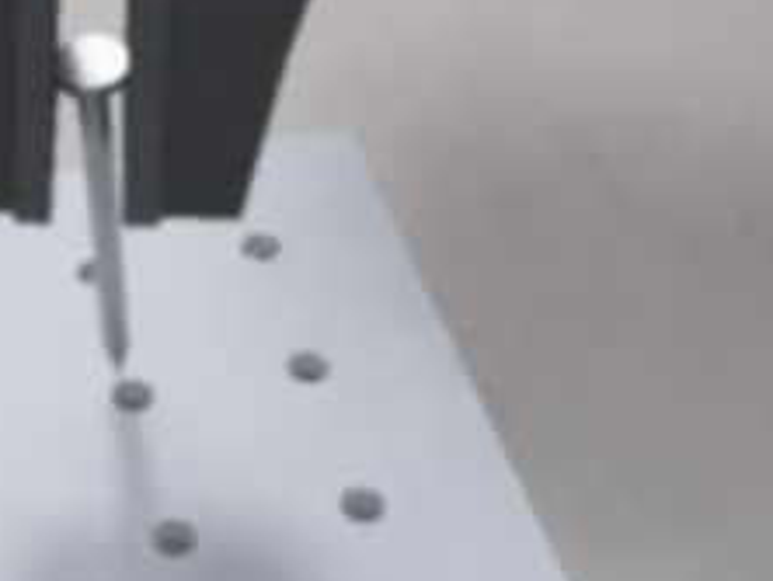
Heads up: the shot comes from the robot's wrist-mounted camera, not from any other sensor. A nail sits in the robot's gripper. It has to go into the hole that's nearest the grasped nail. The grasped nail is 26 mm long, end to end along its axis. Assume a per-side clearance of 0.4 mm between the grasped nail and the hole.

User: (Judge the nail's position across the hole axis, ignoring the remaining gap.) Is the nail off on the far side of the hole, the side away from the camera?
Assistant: Yes
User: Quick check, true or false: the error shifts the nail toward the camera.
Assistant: False
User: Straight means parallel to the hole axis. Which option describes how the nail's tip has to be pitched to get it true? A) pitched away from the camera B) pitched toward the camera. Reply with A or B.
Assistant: B
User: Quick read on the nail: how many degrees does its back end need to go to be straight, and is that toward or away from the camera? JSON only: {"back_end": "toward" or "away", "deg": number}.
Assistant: {"back_end": "away", "deg": 4}
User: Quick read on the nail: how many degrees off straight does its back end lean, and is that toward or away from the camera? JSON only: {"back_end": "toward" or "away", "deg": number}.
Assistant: {"back_end": "toward", "deg": 4}
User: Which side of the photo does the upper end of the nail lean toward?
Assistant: The left.
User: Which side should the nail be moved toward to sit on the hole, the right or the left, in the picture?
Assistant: right
